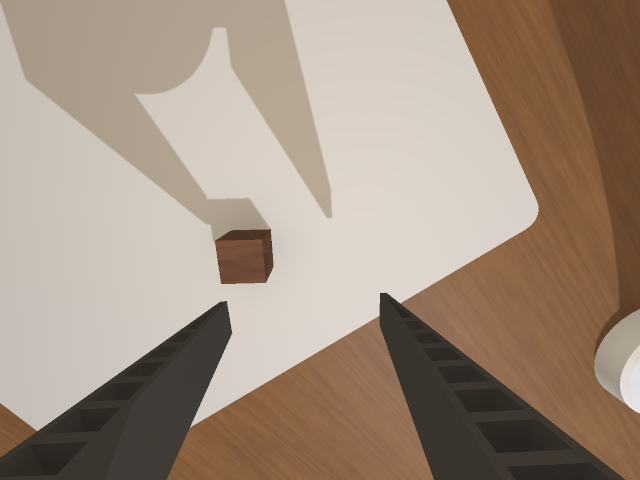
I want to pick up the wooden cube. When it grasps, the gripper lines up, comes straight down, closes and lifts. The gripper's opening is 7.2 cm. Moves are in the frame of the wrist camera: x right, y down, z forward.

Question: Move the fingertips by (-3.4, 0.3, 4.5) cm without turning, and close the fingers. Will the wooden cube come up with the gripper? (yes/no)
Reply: no

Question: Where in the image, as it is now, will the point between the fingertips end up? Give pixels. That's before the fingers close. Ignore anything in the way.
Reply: (257, 297)

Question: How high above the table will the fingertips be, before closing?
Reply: 1.4 cm
